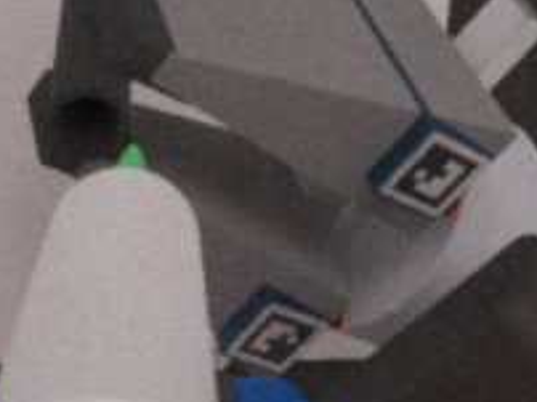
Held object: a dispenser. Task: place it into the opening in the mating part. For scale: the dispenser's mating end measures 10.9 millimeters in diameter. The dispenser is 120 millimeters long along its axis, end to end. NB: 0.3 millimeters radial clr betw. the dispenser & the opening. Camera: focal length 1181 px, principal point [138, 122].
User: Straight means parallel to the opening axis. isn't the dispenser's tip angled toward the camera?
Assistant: no
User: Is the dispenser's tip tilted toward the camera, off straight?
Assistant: No.
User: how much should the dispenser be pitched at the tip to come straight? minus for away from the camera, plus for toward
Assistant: +20°
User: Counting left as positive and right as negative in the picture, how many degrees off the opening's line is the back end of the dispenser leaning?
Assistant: 2°
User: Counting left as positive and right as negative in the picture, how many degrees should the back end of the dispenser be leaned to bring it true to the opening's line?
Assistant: -2°
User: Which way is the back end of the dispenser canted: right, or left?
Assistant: It's canted left.
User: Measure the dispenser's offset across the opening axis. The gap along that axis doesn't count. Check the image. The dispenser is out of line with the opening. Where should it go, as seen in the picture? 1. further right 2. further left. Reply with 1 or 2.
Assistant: 2
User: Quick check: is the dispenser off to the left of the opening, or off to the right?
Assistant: It's off to the right.
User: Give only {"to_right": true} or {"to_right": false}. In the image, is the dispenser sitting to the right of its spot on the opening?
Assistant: {"to_right": true}
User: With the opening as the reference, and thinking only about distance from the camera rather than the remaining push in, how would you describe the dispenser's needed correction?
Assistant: Closer to the camera
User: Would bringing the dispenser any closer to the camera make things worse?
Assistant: No
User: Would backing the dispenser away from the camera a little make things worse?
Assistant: Yes
